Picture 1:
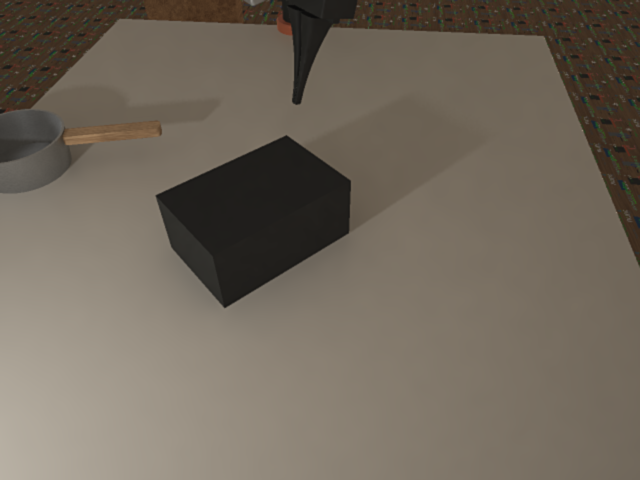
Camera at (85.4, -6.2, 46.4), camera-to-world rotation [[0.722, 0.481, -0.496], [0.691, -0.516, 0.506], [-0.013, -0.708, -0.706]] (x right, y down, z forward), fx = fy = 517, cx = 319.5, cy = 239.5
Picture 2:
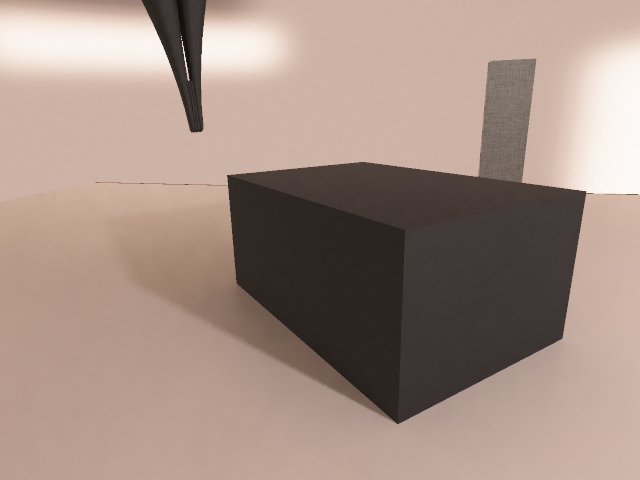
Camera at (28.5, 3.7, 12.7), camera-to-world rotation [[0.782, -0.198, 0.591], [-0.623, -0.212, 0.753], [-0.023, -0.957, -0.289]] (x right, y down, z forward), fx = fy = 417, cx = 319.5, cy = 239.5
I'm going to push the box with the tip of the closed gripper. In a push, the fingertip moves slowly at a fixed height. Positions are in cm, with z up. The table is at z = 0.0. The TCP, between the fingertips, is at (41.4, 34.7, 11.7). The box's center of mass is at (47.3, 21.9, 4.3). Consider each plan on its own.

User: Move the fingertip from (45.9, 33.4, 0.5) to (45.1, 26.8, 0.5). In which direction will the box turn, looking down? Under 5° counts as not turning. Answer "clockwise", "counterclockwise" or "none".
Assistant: counterclockwise

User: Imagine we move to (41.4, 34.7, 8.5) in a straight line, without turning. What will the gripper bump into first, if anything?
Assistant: Nothing

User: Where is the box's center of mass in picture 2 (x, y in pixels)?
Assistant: (374, 247)

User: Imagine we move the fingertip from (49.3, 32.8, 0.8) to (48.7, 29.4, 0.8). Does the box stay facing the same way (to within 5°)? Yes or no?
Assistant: Yes

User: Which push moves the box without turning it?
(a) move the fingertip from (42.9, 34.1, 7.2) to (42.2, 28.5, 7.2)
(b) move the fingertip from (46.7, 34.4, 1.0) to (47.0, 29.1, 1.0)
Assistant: (b)

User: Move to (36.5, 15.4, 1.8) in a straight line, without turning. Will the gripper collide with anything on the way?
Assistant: No.

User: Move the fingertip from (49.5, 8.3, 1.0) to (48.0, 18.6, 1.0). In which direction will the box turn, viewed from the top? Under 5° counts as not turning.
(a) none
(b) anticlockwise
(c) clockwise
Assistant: a

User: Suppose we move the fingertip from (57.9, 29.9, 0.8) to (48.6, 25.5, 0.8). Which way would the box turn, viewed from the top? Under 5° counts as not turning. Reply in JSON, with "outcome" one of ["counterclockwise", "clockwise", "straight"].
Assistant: {"outcome": "counterclockwise"}

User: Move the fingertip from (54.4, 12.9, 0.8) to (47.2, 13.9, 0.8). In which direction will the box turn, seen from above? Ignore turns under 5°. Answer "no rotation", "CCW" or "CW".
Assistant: CW

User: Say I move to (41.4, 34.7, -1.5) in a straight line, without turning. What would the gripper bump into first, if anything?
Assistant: The table

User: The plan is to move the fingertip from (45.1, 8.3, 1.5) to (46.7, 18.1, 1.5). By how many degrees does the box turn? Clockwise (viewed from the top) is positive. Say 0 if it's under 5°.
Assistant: 0

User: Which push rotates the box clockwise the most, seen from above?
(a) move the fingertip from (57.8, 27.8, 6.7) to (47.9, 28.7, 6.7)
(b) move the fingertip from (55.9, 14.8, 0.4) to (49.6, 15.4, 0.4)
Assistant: (b)

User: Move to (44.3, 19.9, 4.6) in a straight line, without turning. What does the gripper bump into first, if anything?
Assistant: The box

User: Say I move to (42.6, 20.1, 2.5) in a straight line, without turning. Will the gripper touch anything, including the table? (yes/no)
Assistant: yes
